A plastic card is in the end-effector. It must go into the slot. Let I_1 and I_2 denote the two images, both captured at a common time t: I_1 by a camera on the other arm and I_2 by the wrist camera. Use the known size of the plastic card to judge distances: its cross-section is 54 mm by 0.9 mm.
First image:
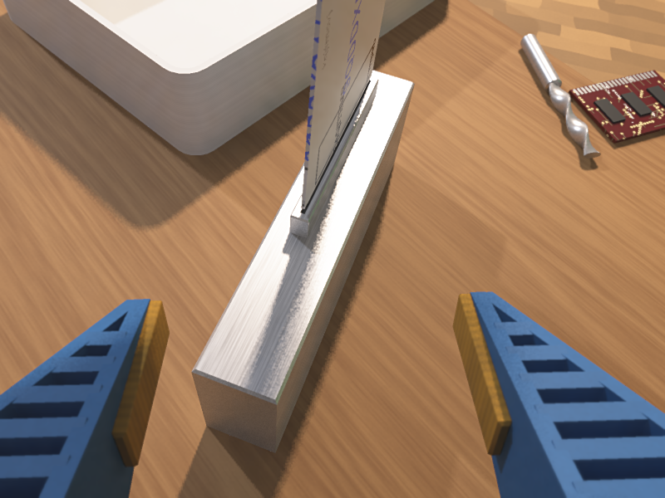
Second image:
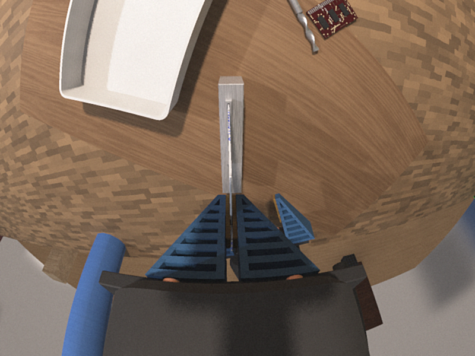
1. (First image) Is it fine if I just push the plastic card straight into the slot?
Yes. It's lined up and straight, so slide it straight in.
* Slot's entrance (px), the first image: (339, 140)
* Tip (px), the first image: (339, 135)
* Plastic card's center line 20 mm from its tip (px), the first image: (348, 74)
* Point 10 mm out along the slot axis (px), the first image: (343, 111)
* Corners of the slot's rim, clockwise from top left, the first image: (366, 81), (370, 82), (306, 211), (301, 209)
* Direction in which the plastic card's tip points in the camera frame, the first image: [-0.09, 0.56, 0.82]
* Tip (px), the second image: (229, 135)
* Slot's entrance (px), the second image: (229, 135)
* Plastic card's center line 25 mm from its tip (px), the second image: (229, 152)
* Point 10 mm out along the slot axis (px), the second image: (229, 140)
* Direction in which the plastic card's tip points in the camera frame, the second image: [-0.05, -0.63, 0.77]
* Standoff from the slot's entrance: 2 mm
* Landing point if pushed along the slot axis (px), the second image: (229, 135)
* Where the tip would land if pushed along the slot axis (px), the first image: (339, 139)
